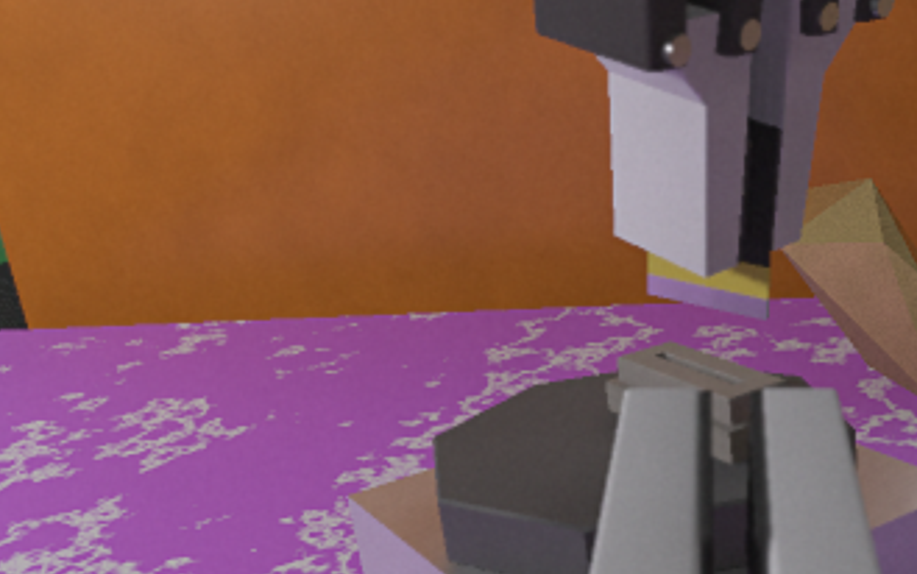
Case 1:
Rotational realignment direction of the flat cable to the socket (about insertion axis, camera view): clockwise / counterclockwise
clockwise
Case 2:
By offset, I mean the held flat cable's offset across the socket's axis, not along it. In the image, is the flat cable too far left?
No
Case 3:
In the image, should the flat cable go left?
Yes
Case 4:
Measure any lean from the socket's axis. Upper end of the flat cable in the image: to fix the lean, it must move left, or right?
left
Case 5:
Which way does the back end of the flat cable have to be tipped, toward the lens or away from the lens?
Away from the lens
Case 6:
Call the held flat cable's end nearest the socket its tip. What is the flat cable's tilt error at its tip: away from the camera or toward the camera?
The tip is off by 7° away from the camera.
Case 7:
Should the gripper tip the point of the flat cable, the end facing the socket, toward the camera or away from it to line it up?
Toward the camera
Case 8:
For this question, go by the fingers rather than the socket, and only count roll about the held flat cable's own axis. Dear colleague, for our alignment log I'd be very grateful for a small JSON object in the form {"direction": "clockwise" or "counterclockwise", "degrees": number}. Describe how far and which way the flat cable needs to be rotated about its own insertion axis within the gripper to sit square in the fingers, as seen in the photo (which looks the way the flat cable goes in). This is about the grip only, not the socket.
{"direction": "clockwise", "degrees": 16}
